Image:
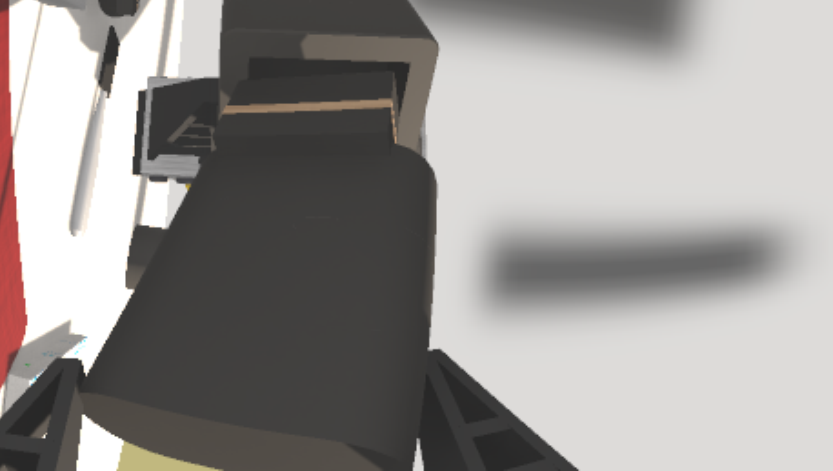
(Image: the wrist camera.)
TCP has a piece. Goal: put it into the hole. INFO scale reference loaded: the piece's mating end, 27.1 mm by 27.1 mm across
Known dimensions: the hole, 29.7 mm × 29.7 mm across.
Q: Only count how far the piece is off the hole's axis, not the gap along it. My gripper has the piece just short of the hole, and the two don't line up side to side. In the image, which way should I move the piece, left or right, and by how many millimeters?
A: Left, 0.8 mm

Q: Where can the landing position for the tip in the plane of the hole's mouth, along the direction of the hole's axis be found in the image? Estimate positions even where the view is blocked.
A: [324, 120]

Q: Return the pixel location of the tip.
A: [327, 134]

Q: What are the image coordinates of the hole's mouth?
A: [322, 128]

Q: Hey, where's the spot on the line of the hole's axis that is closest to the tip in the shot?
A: [325, 142]

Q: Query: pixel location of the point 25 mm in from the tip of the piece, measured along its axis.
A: [299, 239]

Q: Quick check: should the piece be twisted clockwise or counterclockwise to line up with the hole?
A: clockwise

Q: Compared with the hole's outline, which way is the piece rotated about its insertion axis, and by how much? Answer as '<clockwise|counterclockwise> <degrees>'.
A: counterclockwise 16

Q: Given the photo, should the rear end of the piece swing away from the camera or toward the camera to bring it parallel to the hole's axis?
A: Toward

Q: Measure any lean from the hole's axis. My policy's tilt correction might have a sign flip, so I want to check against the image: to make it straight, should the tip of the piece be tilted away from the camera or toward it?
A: The tip should be tilted away from the camera.

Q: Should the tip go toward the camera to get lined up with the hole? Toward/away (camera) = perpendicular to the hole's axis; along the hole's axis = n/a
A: No

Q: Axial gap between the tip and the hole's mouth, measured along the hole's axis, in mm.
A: 4.5 mm

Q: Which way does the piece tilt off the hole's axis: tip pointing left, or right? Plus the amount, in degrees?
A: Right, 17 degrees

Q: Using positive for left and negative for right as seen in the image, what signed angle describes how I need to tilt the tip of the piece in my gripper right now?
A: 17°

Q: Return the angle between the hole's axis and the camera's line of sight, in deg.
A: 35 degrees
